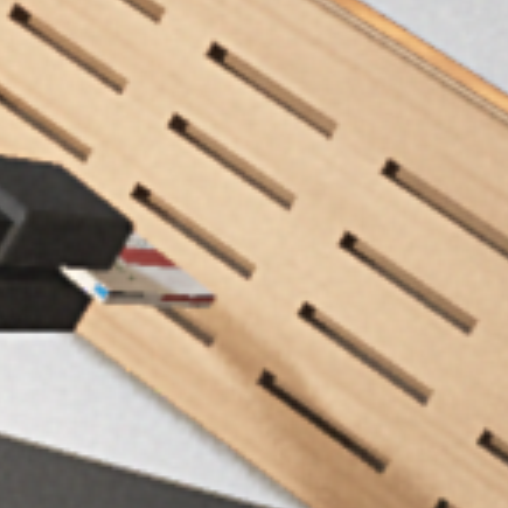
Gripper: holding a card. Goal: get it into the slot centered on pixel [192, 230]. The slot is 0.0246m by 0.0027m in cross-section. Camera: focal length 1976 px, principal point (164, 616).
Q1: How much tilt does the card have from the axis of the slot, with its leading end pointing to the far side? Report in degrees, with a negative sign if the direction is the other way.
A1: 0
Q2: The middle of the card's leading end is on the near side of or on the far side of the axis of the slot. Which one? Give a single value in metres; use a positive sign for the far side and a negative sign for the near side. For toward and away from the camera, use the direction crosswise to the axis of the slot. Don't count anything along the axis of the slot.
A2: 0.001
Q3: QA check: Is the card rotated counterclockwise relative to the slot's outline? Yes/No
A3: No
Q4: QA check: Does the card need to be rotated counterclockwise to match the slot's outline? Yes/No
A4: Yes
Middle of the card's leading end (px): (155, 256)
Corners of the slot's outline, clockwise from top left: (137, 181), (257, 266), (248, 281), (128, 196)
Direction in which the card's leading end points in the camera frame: [0.47, -0.12, 0.87]
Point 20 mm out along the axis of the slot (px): (128, 223)
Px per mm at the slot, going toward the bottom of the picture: 6.7
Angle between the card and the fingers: 0°
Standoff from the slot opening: 0.010 m
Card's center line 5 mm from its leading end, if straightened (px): (139, 254)
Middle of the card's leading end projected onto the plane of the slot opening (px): (185, 258)
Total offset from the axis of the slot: 0.004 m
